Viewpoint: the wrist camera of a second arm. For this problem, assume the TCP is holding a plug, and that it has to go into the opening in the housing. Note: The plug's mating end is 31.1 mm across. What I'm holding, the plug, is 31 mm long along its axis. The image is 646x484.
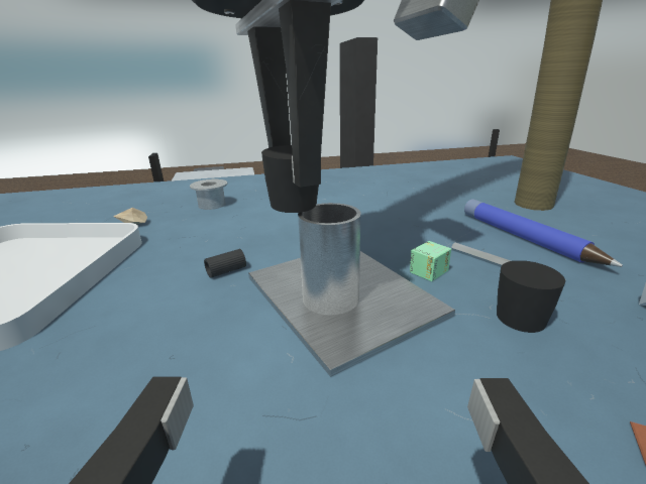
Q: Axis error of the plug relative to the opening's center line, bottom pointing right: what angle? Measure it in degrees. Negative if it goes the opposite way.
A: -1
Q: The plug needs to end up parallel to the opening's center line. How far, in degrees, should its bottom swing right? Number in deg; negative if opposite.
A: 1
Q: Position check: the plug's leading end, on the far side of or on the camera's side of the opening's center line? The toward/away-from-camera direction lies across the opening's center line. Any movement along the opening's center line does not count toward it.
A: far side
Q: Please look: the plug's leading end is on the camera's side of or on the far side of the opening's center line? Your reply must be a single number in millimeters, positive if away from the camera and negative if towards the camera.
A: 8.7
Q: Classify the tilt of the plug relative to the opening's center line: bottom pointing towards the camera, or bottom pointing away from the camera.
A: away
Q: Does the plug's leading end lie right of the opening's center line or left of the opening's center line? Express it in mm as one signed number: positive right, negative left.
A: -20.7
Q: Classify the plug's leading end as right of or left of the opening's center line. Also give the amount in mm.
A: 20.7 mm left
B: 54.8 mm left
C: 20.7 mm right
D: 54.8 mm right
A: A
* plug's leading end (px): (293, 204)
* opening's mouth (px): (329, 213)
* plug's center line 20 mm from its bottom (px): (292, 171)
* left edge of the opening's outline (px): (302, 214)
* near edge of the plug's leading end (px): (292, 212)
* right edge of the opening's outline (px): (356, 212)
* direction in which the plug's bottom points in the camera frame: [-0.01, 0.89, 0.46]
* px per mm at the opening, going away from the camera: 0.6
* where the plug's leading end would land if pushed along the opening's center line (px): (294, 209)
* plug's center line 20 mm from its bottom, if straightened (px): (291, 170)
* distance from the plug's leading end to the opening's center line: 22.5 mm
